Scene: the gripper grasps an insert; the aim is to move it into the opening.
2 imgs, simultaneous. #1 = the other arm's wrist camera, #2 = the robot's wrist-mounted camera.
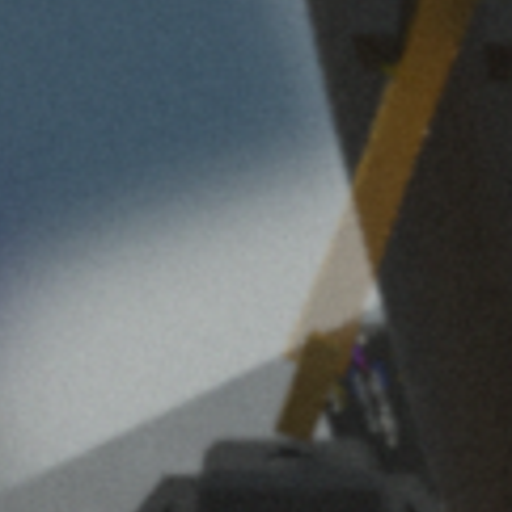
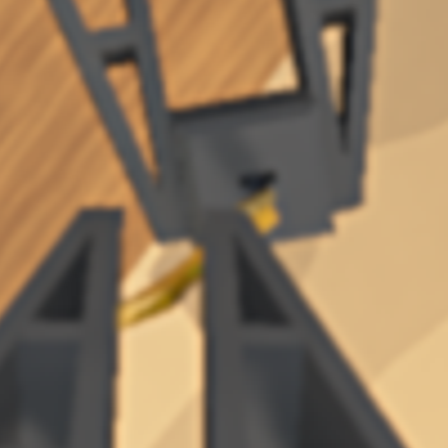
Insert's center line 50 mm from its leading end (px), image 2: (150, 302)
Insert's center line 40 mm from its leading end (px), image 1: (430, 45)
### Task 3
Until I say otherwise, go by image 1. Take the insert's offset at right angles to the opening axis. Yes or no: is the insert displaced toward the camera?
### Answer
No
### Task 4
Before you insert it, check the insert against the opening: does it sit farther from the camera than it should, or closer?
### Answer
Farther
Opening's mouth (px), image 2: (259, 190)
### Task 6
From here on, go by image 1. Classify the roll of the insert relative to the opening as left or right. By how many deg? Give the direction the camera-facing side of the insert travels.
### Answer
Unclear from this view: probably between 1° left and 32° right. I'd look again from closer, or from another side.
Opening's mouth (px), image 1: (288, 451)
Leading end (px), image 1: (288, 431)
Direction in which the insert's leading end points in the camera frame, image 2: [0.26, -0.24, 0.93]
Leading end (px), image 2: (263, 210)
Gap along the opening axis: 1.6 mm
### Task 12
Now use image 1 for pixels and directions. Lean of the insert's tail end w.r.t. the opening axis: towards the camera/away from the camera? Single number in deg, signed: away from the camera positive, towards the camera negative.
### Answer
-4
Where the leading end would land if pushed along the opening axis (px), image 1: (288, 447)
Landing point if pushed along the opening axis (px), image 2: (262, 207)
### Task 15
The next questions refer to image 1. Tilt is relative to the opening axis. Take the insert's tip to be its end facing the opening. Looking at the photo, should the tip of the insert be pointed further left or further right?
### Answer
It should be pointed further right.
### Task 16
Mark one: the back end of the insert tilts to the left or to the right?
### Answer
right
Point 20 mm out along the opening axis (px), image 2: (282, 223)
